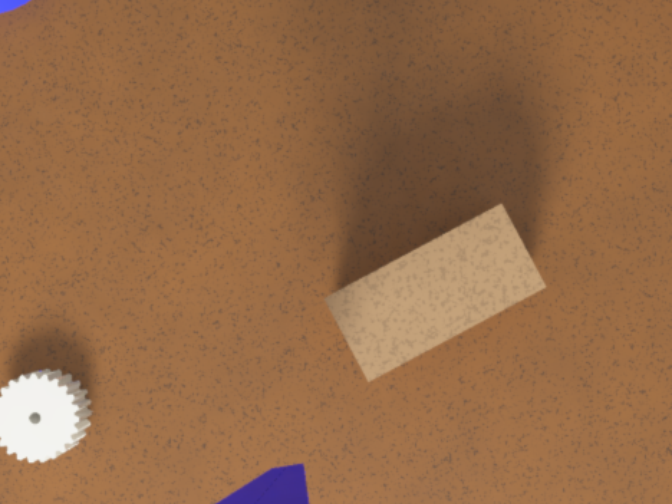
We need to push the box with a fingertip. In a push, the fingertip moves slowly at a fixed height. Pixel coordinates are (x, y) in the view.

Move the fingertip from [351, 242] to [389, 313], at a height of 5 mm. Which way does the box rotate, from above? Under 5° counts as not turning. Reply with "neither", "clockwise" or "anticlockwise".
anticlockwise
